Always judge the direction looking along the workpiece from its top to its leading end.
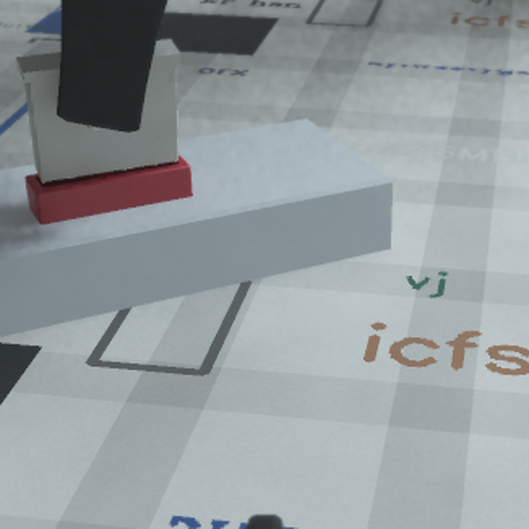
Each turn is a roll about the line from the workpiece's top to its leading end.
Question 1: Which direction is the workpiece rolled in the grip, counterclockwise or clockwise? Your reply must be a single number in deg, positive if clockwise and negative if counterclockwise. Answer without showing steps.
-17
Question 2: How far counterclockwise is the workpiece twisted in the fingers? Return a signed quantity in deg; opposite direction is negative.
+17
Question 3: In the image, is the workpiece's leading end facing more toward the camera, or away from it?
away
